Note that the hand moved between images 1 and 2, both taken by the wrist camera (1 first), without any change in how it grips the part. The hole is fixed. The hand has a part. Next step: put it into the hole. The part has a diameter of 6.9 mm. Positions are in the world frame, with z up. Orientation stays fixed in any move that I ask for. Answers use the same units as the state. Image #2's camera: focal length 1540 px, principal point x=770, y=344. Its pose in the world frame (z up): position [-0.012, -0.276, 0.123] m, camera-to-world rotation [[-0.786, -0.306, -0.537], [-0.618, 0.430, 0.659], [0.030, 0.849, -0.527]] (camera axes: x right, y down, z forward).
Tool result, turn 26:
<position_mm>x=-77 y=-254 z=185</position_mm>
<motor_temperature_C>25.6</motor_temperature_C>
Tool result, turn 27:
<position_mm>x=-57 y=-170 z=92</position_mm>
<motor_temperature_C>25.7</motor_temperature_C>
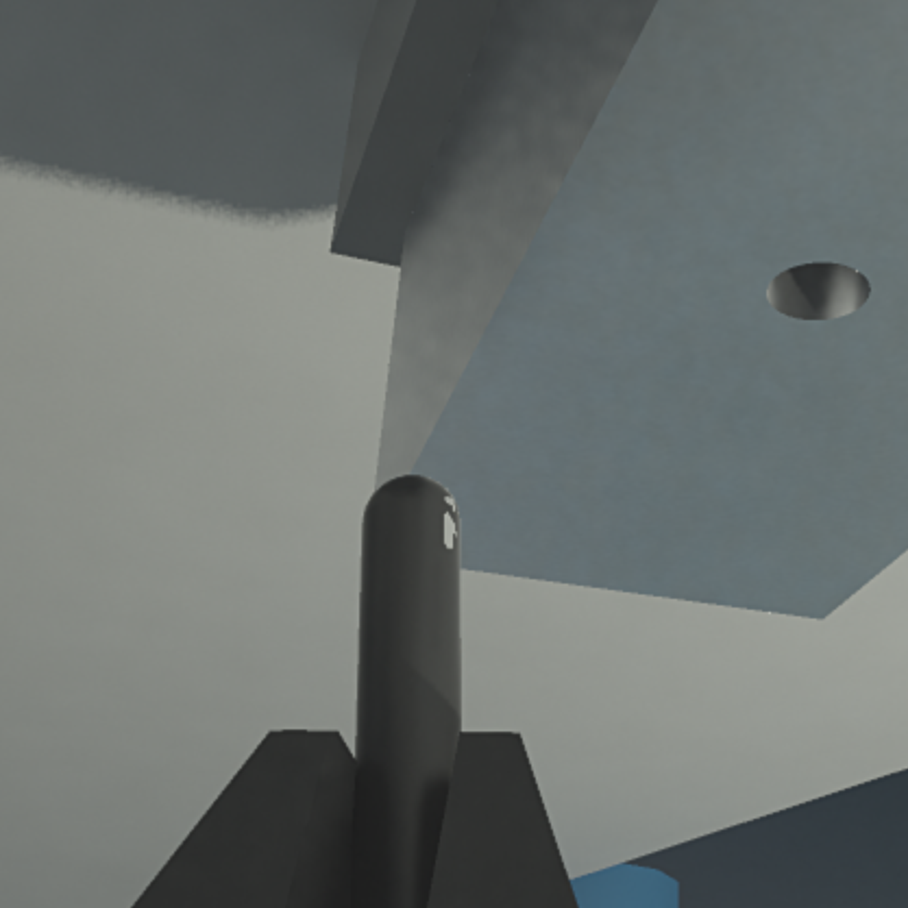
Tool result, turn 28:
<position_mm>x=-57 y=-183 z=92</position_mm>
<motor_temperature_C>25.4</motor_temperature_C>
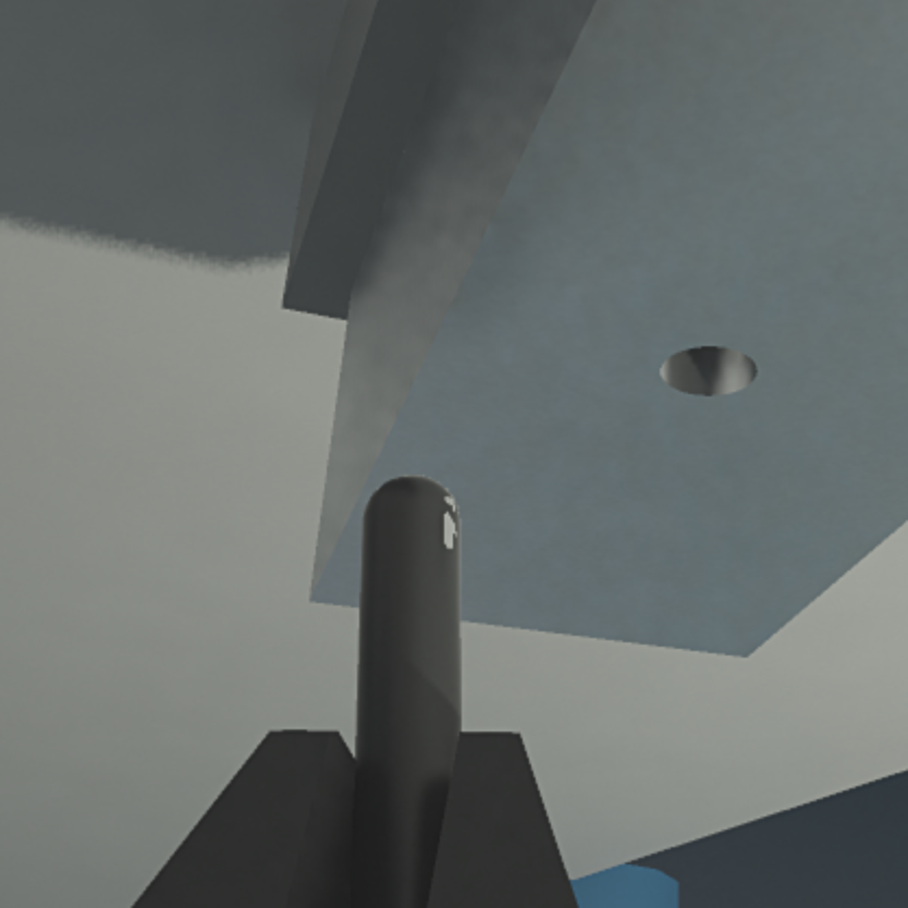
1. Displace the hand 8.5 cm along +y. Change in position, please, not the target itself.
x=0 y=85 z=0
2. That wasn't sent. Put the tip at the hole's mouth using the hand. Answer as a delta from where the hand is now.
x=-16 y=-15 z=-8
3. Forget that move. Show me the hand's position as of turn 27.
x=-57 y=-170 z=92
